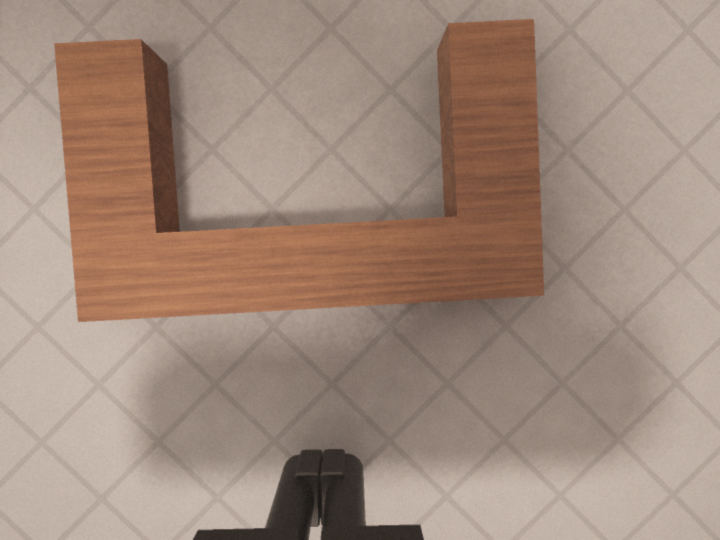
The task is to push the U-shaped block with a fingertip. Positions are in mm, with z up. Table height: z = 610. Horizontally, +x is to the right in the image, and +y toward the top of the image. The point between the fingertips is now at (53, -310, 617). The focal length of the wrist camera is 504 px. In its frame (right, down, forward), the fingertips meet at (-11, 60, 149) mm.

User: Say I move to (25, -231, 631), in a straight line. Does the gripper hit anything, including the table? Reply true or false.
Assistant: true
